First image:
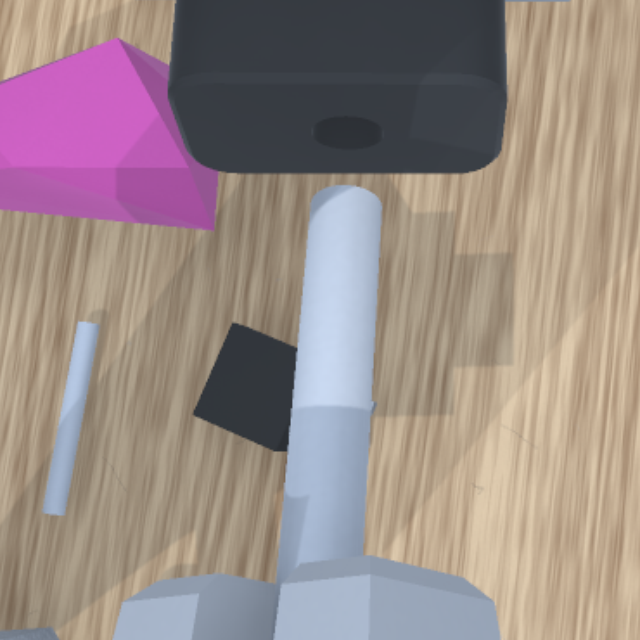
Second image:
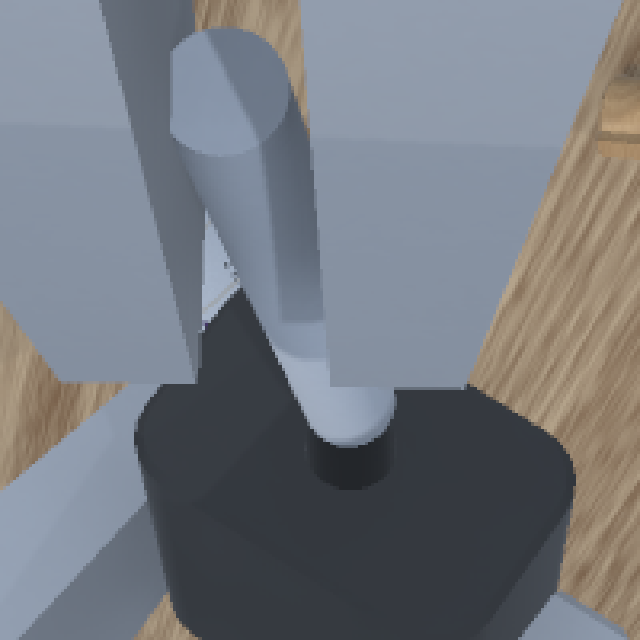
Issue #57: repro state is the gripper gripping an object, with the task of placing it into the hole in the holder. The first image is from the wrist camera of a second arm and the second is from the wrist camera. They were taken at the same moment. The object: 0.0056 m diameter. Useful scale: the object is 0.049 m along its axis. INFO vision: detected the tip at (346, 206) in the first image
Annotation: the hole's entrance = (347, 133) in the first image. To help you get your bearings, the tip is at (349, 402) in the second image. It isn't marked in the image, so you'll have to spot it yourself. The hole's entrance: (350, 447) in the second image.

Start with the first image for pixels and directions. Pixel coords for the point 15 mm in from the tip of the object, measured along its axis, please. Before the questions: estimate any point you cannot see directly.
(334, 373)
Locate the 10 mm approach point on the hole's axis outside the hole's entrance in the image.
(344, 247)
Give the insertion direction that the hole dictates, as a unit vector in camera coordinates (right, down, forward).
[-0.01, -0.91, 0.41]
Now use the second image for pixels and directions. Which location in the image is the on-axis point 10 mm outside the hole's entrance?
(348, 377)
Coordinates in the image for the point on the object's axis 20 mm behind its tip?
(309, 304)
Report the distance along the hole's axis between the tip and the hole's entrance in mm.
6 mm
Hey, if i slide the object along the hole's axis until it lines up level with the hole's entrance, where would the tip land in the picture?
(350, 446)
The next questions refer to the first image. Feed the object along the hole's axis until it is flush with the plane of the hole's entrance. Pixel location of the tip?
(348, 133)
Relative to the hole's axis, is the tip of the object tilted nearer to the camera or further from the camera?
further
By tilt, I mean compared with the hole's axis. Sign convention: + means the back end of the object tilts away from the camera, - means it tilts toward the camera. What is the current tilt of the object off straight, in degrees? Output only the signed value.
-12
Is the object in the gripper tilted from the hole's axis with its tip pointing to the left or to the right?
right
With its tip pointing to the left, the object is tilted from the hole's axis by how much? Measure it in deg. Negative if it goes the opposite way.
-2
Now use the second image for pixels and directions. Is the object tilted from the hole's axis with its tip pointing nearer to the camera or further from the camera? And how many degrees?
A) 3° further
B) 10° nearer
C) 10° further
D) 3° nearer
C
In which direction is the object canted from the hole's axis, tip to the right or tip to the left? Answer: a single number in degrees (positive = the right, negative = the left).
6
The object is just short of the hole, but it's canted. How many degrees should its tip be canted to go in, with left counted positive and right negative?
+6°
